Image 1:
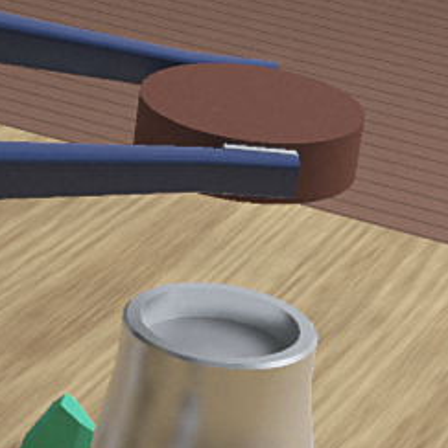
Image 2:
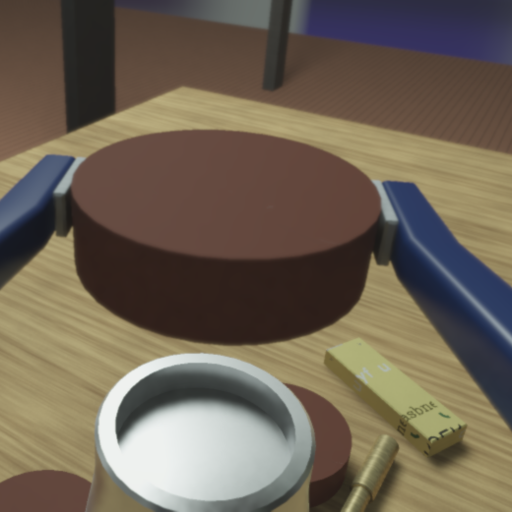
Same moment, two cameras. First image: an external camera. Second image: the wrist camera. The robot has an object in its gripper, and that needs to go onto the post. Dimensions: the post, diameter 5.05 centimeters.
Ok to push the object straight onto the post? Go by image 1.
Yes. It's lined up and straight, so guide it straight on.
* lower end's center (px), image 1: [243, 161]
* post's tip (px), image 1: [220, 321]
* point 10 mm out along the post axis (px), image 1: [225, 286]
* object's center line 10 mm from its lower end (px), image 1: [248, 124]
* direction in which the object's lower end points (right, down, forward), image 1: [-0.08, 0.92, 0.39]
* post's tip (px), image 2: [204, 422]
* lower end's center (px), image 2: [218, 255]
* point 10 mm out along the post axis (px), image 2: [207, 389]
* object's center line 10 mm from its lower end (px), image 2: [222, 209]
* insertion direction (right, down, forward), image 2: [-0.04, 0.89, 0.46]
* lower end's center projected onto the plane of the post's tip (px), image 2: [204, 421]
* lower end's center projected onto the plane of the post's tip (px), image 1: [221, 321]
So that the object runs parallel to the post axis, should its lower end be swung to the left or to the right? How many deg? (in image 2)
0°
